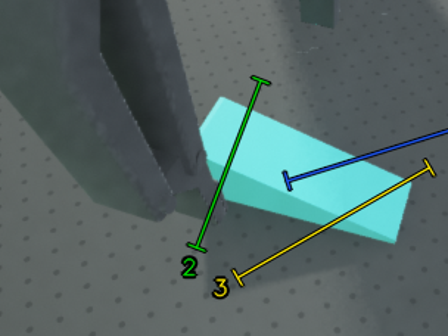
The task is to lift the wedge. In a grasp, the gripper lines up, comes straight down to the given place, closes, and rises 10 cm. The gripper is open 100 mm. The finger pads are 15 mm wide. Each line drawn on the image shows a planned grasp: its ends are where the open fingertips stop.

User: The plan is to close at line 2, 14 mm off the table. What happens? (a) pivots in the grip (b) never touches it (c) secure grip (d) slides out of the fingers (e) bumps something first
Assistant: c
